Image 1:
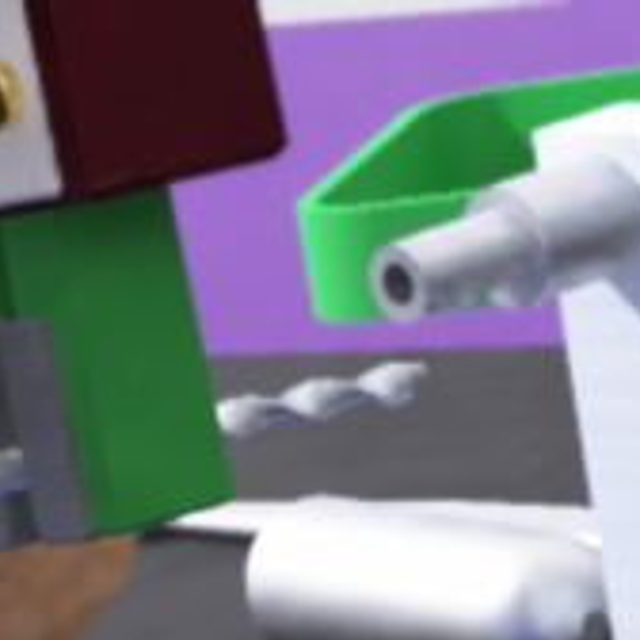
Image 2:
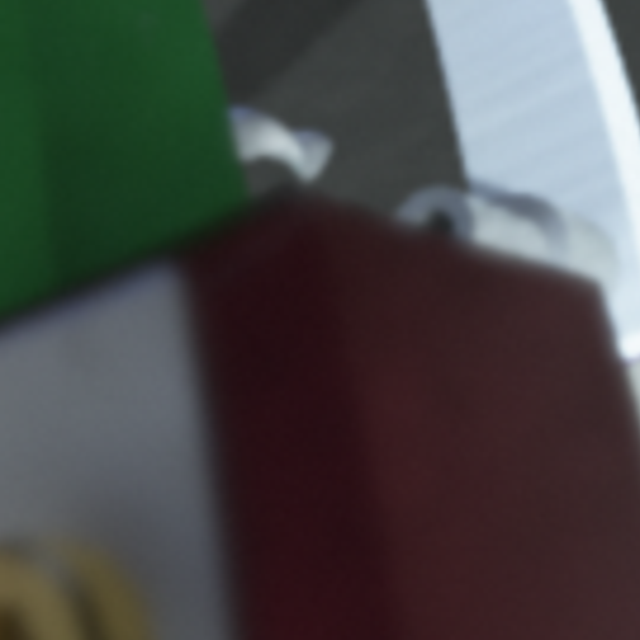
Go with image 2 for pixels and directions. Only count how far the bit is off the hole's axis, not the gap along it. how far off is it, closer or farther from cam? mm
farther, 8.9 mm

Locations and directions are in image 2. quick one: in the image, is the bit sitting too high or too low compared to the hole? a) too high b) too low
a

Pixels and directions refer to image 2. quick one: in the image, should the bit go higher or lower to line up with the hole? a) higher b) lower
b

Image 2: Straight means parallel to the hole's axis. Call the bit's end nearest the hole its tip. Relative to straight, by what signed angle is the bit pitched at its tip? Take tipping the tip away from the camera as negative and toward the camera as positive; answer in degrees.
-5°
